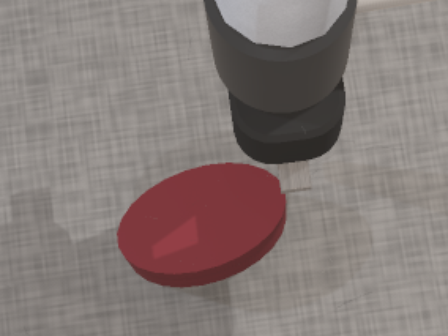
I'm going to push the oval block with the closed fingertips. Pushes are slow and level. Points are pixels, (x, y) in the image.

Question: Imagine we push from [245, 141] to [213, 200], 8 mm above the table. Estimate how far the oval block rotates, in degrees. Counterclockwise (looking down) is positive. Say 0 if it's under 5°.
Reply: 0
